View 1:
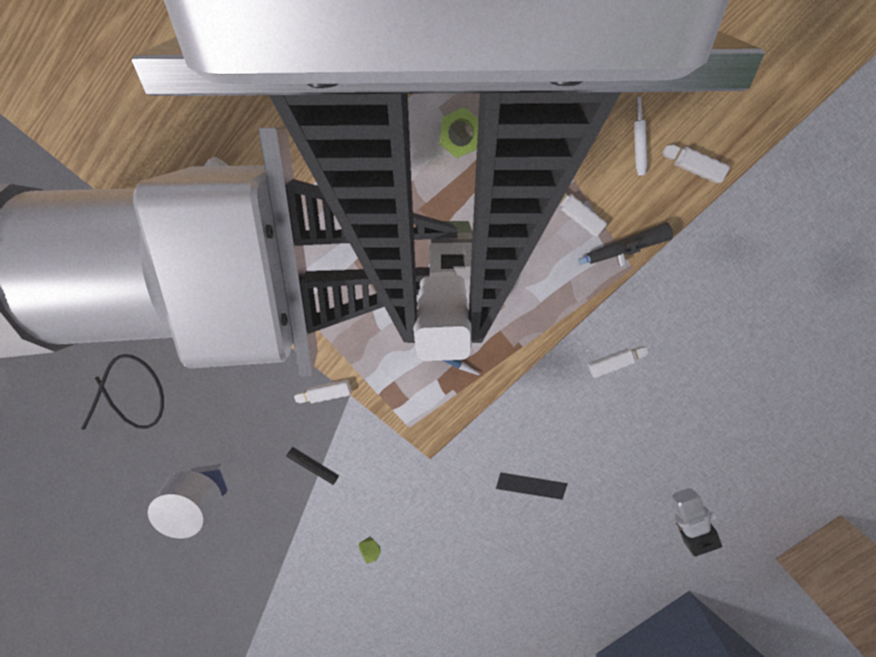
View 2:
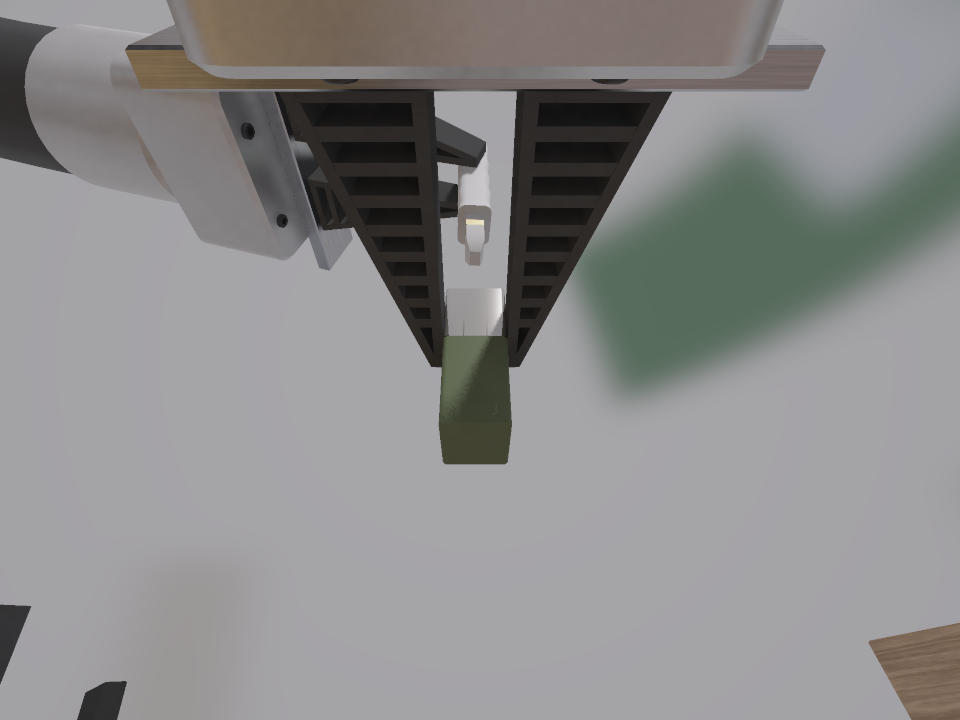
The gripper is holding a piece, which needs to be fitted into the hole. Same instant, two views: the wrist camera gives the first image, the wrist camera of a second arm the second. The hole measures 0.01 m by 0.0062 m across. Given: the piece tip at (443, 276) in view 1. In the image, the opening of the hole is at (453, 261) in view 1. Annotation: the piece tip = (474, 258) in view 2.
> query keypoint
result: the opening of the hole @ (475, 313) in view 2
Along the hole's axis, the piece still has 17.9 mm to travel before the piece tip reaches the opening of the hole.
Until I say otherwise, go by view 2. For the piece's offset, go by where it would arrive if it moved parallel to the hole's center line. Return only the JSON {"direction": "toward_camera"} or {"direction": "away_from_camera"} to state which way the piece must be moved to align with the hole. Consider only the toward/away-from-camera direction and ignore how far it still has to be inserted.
{"direction": "away_from_camera"}

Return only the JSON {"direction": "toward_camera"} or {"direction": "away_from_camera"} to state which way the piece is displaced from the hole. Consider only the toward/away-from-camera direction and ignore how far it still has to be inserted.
{"direction": "toward_camera"}

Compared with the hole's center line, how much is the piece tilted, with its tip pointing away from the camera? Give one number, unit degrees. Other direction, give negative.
1

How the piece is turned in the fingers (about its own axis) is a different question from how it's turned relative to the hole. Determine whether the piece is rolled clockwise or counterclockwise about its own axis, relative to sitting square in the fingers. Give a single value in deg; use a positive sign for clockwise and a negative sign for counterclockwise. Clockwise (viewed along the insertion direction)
-3

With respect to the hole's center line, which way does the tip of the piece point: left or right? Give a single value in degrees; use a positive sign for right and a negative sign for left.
1

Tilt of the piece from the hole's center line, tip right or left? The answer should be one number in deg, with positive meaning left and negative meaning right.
-1
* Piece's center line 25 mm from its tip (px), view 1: (443, 300)
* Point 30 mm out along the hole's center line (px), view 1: (457, 287)
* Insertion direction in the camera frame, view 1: [0.00, -0.43, 0.90]
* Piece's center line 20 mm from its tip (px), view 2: (473, 216)
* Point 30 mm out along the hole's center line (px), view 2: (475, 245)
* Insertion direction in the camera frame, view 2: [0.00, 0.78, -0.63]
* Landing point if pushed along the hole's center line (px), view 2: (474, 302)
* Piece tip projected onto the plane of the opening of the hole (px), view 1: (442, 261)
